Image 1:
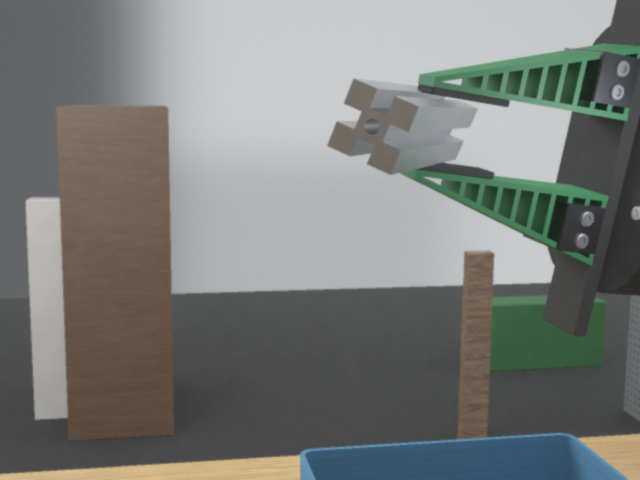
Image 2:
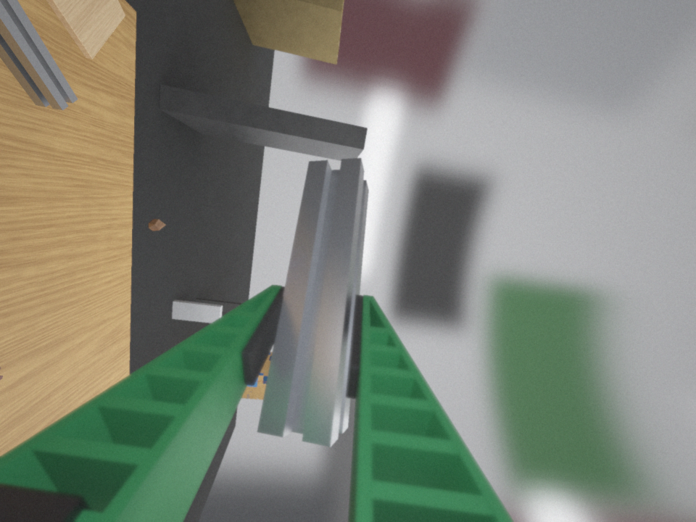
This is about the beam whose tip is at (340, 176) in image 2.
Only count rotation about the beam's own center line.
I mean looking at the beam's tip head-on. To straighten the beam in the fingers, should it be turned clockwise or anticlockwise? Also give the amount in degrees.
Anticlockwise, 12°
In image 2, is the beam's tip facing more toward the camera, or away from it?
Away
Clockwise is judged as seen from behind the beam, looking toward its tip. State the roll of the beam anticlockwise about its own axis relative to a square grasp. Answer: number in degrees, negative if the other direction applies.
12
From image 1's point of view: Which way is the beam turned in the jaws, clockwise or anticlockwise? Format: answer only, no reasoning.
Clockwise
